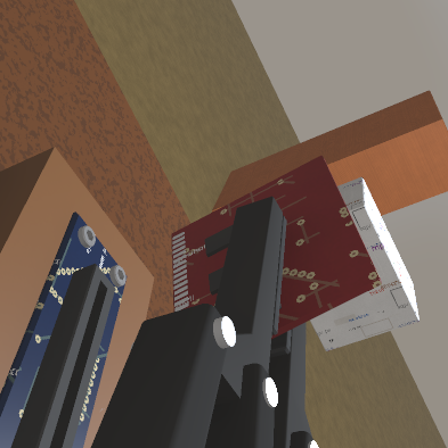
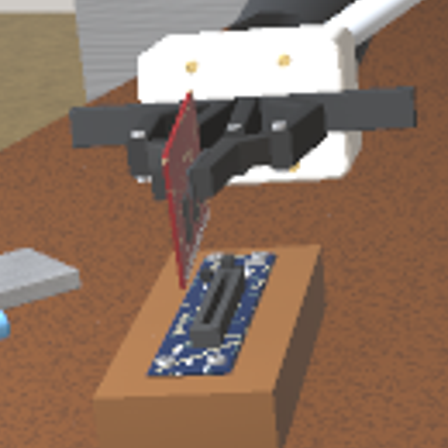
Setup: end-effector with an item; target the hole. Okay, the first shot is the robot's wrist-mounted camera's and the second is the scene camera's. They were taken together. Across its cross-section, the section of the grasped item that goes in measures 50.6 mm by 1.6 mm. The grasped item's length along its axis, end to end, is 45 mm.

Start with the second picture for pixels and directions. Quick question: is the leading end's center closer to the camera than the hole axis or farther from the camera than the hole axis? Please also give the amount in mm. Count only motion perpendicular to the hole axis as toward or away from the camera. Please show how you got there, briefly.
The second picture: leading end at [195, 251], hole at [217, 296]
The first picture: leading end at [174, 298], hole at [79, 369]
Let g be the gap along the axis, d the offset away from the second picture's camera, and s the offset to the right in the second picture
s ≈ -5.6 mm
In the second picture it looks 14.9 mm out along the axis: 0.95 g + 0.32 d = 14.9
In the first picture it looks -7.8 mm across the axis (down is positive): 0.8 d - 0.61 s = -7.8
Solving: g = 20.4 mm, d = -14.0 mm
Answer: closer, 14.0 mm

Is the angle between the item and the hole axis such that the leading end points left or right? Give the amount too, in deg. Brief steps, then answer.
Leading end at [195, 251]
30 mm back along its center line: [183, 166]
If it were straight, that would be at [185, 160]
The difference has a component of 1.9 px left
At about 3.2 px/mm, that's 1.9 / 3.2 = 0.6 mm
Its tail end leans asin(0.6 / 30) = 1° that way, so its leading end points right
Answer: right, 1°

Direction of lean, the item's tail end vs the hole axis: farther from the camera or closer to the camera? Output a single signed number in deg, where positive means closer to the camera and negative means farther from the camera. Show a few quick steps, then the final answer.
If it were straight, the item would be seen about 73° from end-on
It's seen about 63° from end-on
Its tail end leans 73 - 63 = 10° closer to the camera, so its leading end points farther from the camera
Answer: 10

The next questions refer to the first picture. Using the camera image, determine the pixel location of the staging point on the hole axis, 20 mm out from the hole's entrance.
[157, 341]

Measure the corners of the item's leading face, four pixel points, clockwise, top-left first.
[171, 235], [174, 239], [179, 382], [175, 377]

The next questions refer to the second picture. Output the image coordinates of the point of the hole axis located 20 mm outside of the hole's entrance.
[211, 238]

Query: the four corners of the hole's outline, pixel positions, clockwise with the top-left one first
[224, 271], [234, 270], [210, 323], [200, 324]

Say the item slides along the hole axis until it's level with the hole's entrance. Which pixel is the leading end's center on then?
[202, 312]

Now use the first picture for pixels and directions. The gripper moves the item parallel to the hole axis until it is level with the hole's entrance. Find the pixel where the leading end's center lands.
[100, 325]
